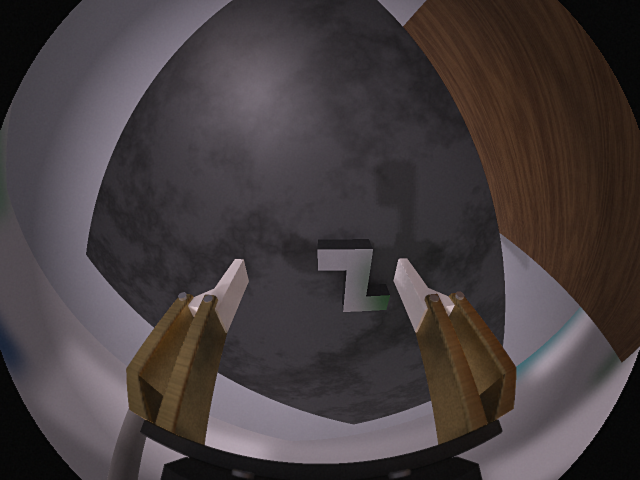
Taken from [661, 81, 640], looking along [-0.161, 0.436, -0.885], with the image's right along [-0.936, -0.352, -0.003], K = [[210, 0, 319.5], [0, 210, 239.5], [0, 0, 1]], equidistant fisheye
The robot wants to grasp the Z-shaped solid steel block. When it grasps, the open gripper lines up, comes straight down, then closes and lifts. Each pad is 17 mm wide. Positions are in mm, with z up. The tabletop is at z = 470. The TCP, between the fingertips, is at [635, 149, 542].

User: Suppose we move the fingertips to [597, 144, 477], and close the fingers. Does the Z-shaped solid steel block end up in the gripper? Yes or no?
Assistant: No

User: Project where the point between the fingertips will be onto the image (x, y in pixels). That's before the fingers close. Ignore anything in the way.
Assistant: [364, 236]
